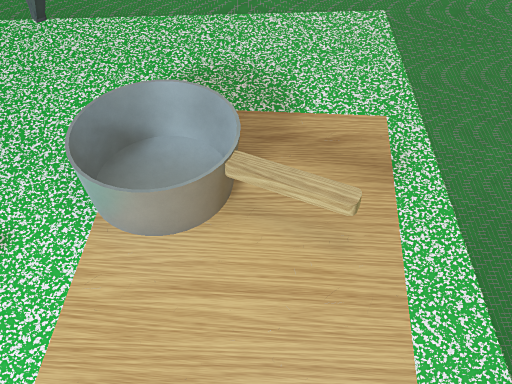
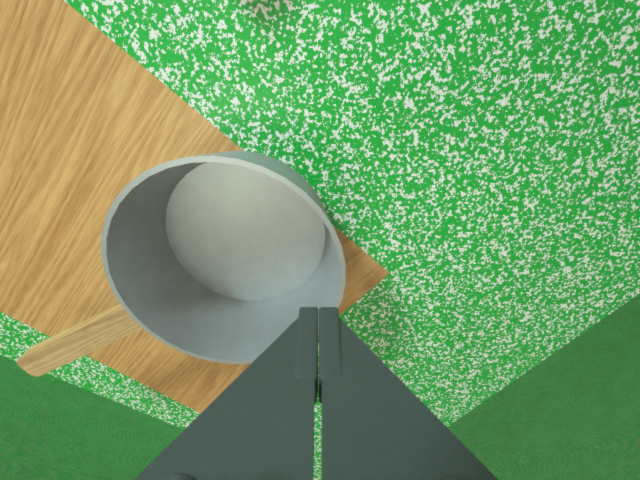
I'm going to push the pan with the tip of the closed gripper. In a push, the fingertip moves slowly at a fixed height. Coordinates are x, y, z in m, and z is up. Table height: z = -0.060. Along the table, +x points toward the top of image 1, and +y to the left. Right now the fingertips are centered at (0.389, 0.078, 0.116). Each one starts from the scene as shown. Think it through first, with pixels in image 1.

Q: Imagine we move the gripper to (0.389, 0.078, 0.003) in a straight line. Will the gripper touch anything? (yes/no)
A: Path of the gripper's tip: (39, 18) to (72, 124)
Height above the table: 0.176 m to 0.063 m
After 0.107 m, a finger hits the pan at (76, 119).
Answer: yes

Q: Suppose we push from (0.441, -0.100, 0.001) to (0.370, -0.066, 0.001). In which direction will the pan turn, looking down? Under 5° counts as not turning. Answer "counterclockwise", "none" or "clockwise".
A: Center of mass: (165, 165)
Path: (254, 92) to (218, 136)
Looking along the push, its line passes 0.049 m left of the center of mass.
Pushing on the left turns it clockwise.
Answer: clockwise
